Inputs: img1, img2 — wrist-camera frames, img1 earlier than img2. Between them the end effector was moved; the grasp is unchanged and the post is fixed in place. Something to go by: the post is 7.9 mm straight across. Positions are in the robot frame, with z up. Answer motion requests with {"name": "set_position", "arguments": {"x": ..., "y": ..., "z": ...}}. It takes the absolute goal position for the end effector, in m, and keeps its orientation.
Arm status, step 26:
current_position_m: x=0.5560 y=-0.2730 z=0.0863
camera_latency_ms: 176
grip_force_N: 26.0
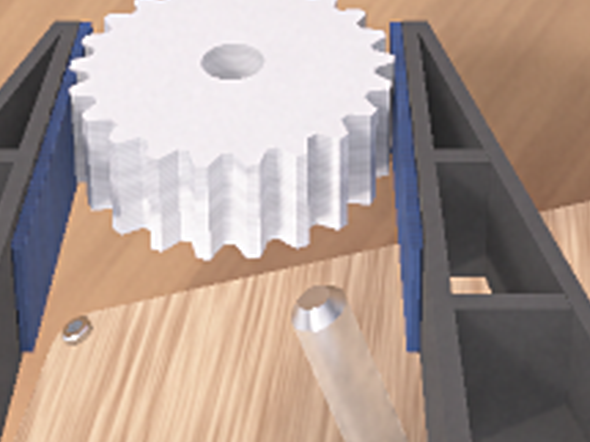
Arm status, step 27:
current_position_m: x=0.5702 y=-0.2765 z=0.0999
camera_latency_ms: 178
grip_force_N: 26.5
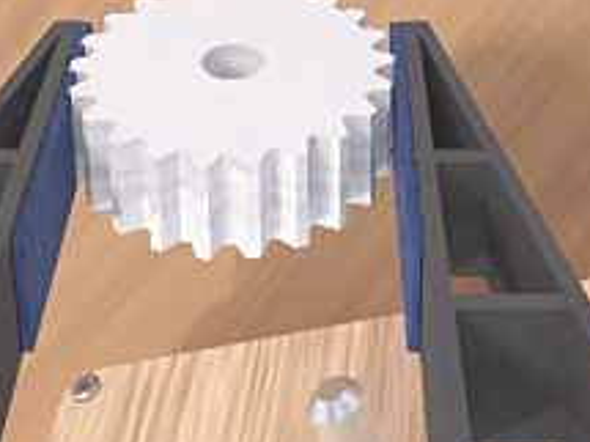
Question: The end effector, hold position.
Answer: {"name": "set_position", "arguments": {"x": 0.5702, "y": -0.2765, "z": 0.0999}}
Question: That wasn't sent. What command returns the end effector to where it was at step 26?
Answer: {"name": "set_position", "arguments": {"x": 0.5560, "y": -0.2730, "z": 0.0863}}
